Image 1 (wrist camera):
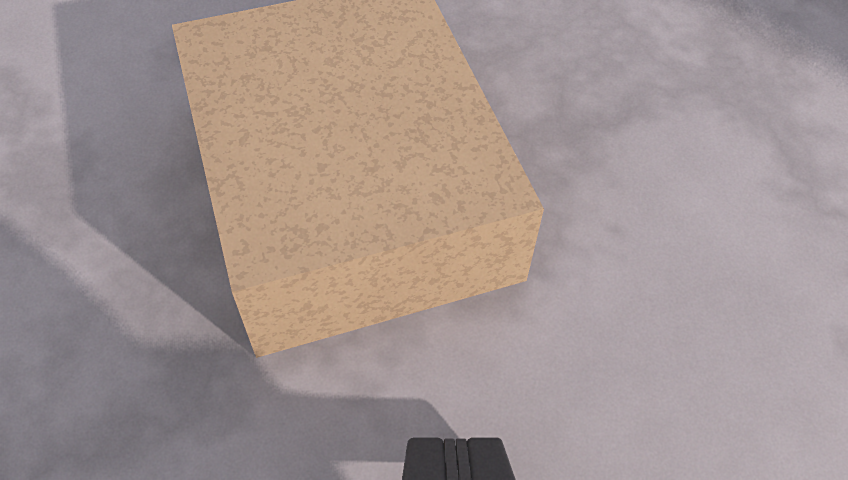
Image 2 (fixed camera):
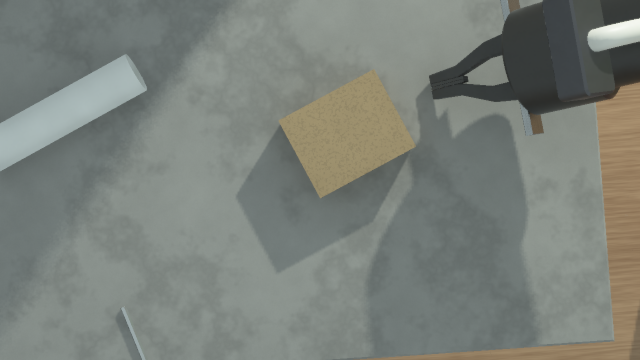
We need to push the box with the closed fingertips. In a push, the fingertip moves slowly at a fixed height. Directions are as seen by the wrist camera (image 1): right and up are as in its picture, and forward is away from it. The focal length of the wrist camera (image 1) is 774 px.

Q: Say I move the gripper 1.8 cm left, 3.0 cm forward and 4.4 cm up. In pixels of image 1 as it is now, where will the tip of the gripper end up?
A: (382, 254)

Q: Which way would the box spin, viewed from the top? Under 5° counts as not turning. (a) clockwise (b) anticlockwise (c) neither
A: c
